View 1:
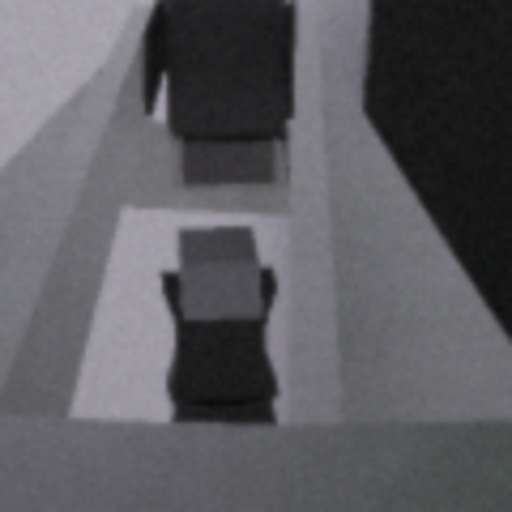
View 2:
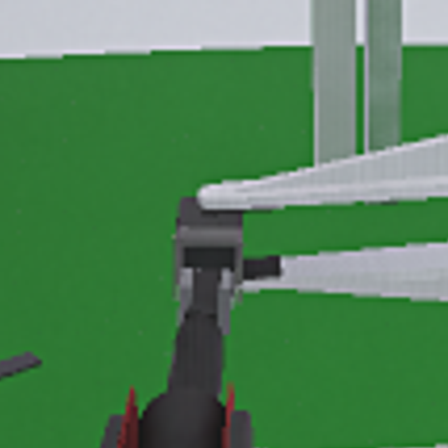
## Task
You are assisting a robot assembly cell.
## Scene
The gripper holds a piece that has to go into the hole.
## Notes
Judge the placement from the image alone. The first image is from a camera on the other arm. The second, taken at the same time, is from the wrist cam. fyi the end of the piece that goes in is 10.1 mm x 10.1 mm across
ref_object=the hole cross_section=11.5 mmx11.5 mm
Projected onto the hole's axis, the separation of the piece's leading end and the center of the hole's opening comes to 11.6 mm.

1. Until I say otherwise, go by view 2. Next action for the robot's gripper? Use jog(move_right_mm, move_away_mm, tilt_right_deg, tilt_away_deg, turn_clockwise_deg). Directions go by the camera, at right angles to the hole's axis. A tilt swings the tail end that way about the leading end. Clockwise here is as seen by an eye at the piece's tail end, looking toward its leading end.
jog(0.0, 1.4, 2, 0, -2)
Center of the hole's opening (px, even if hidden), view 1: [227, 165]
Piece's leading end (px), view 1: [217, 244]
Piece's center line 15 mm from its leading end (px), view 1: [220, 338]
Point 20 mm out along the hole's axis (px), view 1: [230, 298]
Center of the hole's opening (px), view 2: [208, 272]
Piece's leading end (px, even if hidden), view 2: [207, 290]
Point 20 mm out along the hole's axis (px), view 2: [206, 317]
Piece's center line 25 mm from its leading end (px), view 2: [198, 353]
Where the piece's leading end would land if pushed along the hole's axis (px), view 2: [208, 266]
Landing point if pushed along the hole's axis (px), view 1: [215, 166]
